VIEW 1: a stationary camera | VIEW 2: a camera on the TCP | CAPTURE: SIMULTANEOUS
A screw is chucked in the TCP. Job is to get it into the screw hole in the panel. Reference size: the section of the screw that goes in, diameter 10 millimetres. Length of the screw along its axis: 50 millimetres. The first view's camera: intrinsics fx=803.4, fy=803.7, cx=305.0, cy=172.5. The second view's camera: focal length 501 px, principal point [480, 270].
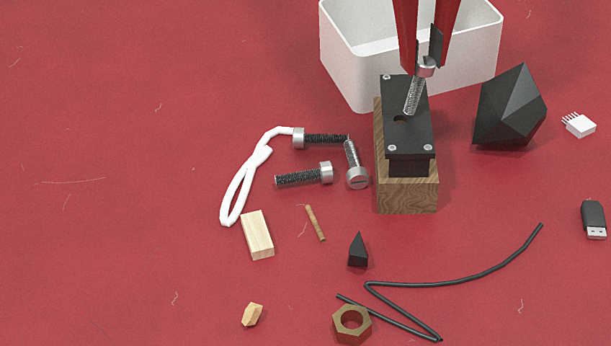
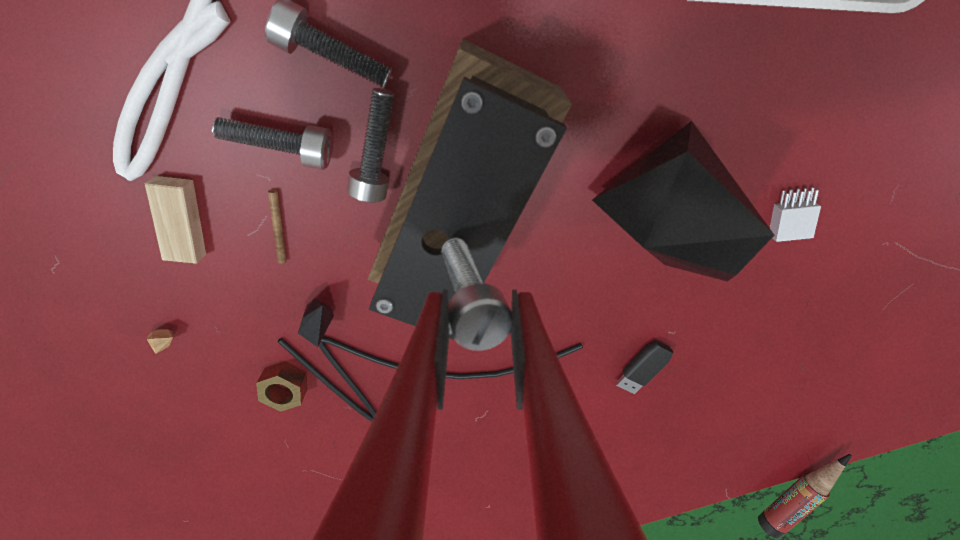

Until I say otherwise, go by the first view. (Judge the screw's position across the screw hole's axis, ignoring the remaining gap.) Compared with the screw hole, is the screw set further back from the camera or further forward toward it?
Further back

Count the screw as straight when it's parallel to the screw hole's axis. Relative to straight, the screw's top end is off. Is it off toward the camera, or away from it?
away

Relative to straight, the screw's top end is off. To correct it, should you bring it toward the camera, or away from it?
toward

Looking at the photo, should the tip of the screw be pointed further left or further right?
It should be pointed further right.

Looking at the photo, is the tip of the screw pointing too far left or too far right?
It's pointing too far left.
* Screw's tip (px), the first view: [408, 112]
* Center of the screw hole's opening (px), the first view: [400, 119]
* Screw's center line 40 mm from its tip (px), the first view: [421, 70]
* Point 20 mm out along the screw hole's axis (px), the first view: [401, 100]
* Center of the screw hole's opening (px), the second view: [435, 242]
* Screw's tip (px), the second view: [454, 249]
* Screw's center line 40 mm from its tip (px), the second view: [476, 308]
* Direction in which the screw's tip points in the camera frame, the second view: [-0.22, -0.50, 0.84]
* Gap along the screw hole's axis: 5.0 mm
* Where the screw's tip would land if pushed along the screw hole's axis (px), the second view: [454, 243]
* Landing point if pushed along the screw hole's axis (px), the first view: [408, 116]
